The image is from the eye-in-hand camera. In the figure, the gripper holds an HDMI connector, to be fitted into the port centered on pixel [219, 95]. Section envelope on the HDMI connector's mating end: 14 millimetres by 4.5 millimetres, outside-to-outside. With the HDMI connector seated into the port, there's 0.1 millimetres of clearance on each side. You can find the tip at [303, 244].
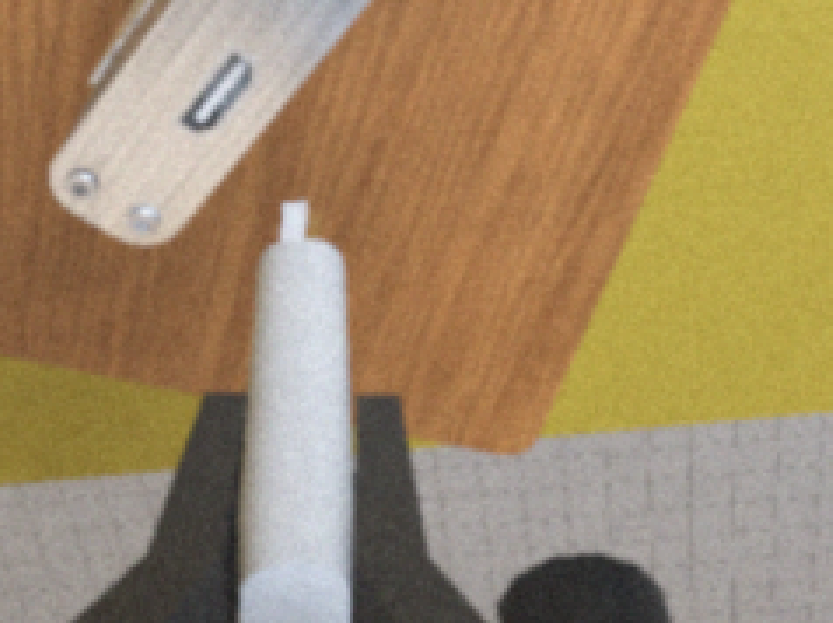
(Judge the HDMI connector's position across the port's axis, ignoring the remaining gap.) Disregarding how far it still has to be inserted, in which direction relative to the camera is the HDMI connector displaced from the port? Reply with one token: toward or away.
away
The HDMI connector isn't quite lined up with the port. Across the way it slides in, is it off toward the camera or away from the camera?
away
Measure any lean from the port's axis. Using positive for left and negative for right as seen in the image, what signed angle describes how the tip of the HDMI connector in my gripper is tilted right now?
4°
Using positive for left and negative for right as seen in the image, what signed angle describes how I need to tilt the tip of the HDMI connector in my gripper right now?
-4°
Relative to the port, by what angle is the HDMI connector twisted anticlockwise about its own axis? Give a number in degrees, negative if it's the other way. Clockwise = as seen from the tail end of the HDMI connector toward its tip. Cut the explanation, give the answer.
37
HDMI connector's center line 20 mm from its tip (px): [301, 377]
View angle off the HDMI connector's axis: 42°
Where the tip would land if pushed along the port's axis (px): [312, 154]
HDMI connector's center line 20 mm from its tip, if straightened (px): [289, 369]
